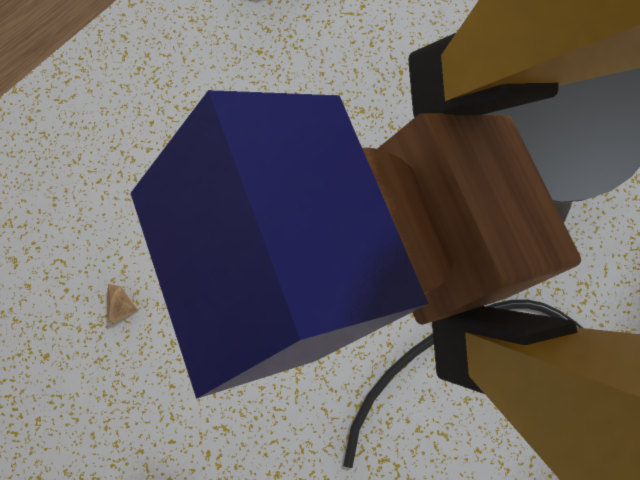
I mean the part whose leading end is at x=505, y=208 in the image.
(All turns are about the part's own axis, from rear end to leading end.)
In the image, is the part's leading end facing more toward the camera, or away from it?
Away
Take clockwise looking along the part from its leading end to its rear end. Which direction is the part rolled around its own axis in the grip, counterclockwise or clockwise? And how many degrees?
Clockwise, 23.6 deg
